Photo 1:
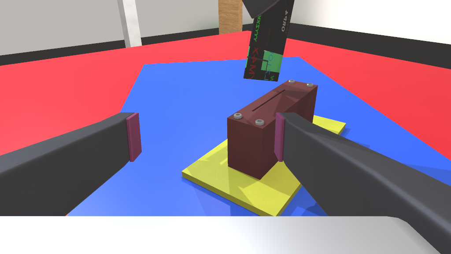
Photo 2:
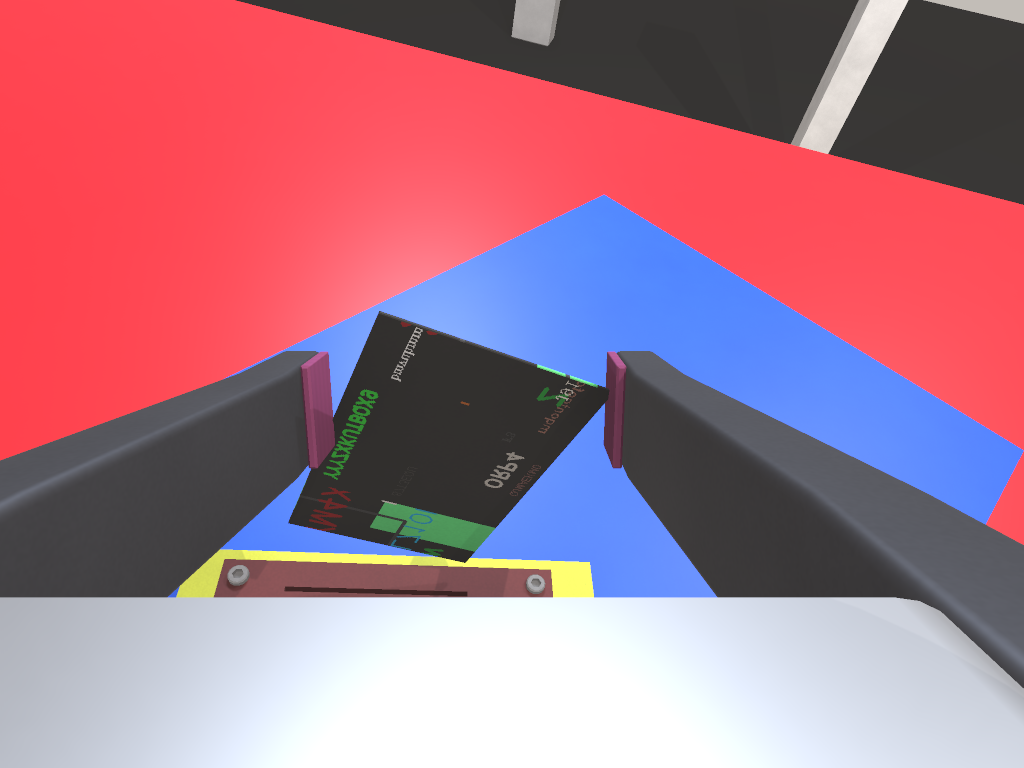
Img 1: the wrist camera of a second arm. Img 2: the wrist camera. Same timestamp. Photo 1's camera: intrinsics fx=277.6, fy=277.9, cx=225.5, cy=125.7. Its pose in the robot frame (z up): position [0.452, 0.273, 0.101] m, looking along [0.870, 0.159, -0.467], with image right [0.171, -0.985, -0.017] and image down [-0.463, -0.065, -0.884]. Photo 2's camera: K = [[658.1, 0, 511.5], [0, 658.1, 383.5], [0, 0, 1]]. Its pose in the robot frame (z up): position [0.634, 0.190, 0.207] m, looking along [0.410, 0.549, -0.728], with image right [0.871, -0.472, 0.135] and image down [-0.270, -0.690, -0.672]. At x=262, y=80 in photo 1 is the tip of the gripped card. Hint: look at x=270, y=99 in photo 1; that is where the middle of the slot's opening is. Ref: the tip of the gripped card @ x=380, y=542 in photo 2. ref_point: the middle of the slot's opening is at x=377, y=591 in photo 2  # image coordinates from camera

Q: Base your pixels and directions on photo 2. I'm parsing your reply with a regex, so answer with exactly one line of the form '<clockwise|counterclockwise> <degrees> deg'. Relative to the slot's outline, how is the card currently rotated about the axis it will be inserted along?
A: clockwise 2 deg

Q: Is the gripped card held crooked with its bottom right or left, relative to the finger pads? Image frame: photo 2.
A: left

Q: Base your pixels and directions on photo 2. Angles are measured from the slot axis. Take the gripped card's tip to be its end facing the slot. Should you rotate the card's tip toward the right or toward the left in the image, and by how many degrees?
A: Toward the right, 18°

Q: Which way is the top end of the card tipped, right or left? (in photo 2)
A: It's tipped right.

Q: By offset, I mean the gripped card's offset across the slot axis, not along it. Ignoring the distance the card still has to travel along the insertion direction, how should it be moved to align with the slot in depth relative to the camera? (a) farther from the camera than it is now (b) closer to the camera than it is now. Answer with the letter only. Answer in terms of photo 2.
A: b

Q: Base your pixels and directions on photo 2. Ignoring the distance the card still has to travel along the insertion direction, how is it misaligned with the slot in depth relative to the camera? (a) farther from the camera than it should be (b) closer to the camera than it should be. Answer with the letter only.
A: a
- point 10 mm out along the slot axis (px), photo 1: x=270, y=87
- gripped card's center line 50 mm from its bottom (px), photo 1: x=274, y=14
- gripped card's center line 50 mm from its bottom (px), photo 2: x=441, y=449
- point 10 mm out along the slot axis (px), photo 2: x=377, y=576
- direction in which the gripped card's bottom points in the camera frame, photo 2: [-0.43, 0.62, 0.66]
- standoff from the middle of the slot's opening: 14.7 mm
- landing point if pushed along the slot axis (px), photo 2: x=381, y=566
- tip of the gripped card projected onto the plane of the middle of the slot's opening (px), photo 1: x=261, y=97

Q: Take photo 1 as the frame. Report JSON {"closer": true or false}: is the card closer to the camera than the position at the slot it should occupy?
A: {"closer": false}

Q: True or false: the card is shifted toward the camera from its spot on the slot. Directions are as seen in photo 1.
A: False
